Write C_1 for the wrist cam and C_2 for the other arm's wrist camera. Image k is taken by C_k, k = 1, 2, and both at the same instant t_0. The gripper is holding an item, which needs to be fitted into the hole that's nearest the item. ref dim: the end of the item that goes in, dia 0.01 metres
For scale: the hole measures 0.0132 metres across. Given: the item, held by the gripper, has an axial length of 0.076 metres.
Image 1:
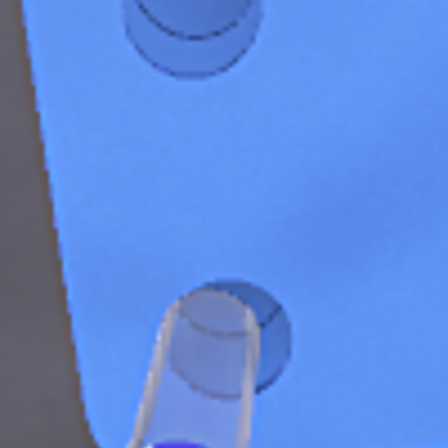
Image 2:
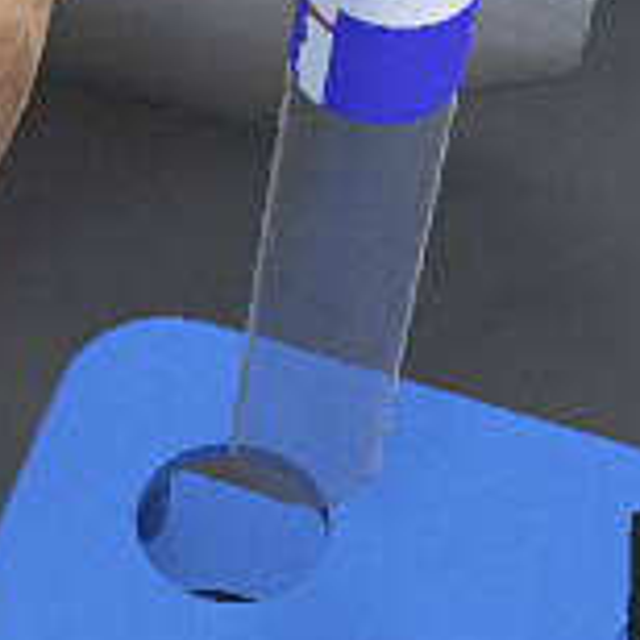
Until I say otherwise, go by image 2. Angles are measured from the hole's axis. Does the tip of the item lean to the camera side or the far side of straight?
It leans to the camera side, by 3°.
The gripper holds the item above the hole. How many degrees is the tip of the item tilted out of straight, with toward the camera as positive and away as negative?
+3°
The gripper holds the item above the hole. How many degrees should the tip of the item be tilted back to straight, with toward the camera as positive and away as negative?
-3°
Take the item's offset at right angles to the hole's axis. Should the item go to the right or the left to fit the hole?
It should go to the left.
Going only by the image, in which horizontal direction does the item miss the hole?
Rightward
